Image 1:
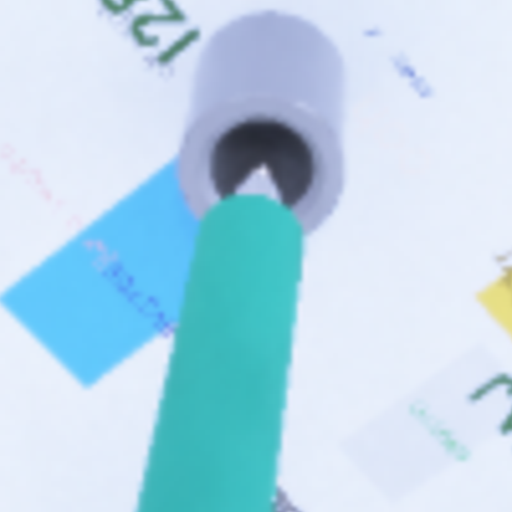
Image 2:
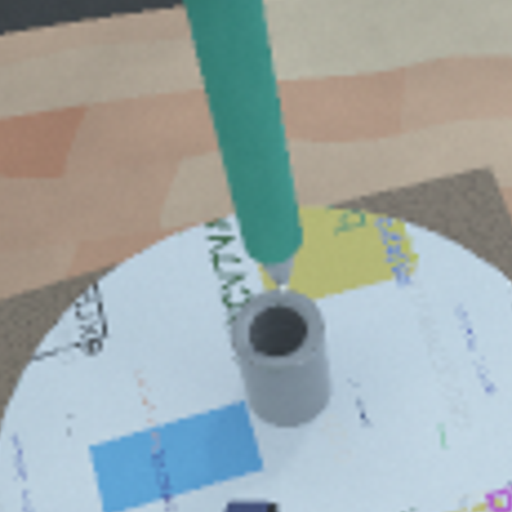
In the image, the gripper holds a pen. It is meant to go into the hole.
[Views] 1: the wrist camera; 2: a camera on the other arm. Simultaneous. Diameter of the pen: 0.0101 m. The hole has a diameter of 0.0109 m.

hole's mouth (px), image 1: (261, 172)
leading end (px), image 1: (262, 172)
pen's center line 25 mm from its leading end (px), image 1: (243, 283)
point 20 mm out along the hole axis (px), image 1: (252, 255)
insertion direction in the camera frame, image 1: [0.02, -0.39, 0.92]
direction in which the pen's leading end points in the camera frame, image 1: [0.05, -0.39, 0.92]
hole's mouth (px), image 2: (277, 328)
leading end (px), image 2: (284, 290)
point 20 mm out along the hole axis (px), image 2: (266, 271)
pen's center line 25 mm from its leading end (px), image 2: (267, 211)
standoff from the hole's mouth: 8.4 mm
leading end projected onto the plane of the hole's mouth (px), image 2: (288, 313)
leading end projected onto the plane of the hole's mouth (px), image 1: (265, 139)
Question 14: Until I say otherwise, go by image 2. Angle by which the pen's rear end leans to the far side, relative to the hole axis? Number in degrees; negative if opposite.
+1
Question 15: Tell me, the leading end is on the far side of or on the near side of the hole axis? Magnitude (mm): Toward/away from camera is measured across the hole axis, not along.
far side, 2.7 mm
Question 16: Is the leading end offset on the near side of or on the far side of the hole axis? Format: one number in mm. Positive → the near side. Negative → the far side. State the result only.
-2.7
